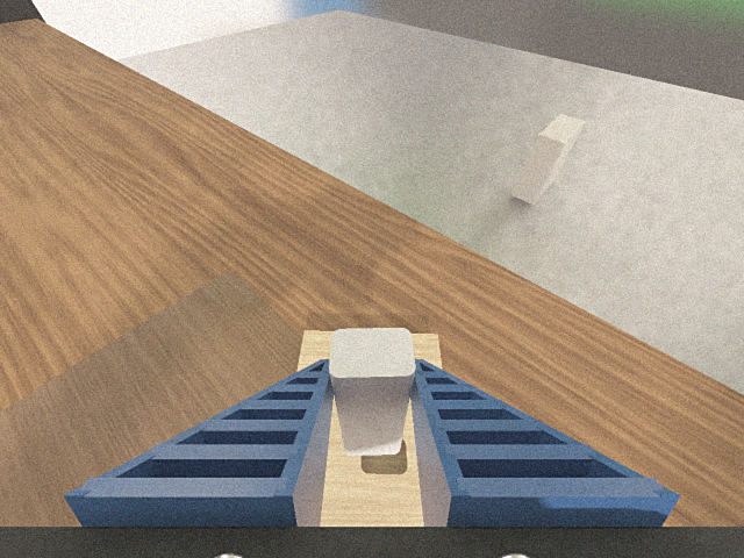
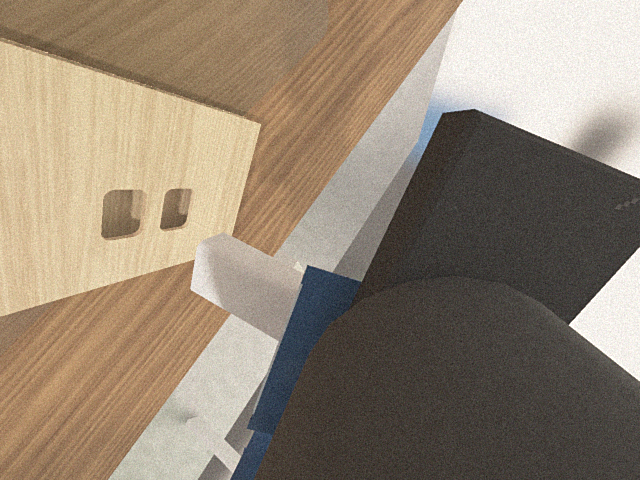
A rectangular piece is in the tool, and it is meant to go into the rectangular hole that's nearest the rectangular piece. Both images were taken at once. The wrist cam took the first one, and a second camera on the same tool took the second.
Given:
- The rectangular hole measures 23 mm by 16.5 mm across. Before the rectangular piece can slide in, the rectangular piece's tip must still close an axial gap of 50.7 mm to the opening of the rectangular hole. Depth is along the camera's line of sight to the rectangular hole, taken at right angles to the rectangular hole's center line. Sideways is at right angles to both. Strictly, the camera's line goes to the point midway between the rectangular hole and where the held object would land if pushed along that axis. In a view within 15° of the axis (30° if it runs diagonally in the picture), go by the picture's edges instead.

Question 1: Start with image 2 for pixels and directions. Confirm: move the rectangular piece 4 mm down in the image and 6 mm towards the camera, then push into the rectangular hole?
Not yet. That move goes the wrong way. Swing the rectangular piece's tail end 5.7° down in the image and 4.8° towards the camera, pivoting on its leading end. Turn it 2.6° clockwise, as seen from its tail end. Shift the rectangular piece 4 mm down in the image and 6 mm away from the camera. Then guide it straight in.
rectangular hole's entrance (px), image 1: (384, 454)
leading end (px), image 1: (371, 434)
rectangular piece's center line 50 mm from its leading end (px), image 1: (371, 362)
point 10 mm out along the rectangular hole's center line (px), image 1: (385, 451)
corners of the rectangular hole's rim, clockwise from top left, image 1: (361, 436), (406, 437), (407, 474), (360, 473)
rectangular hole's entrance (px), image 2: (124, 214)
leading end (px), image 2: (208, 261)
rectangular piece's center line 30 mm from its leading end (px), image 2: (282, 301)
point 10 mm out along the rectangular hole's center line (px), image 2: (139, 225)
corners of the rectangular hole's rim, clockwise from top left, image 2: (103, 189), (147, 189), (142, 235), (100, 242)
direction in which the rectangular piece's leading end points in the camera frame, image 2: [-0.88, -0.42, 0.20]
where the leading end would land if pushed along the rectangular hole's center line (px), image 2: (122, 200)
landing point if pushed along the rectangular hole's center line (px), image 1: (370, 457)

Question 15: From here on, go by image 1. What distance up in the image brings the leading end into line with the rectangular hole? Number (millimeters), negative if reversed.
1

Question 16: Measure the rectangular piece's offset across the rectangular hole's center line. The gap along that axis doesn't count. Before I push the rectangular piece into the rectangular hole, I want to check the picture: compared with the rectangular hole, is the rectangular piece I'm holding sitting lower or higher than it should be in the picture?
lower
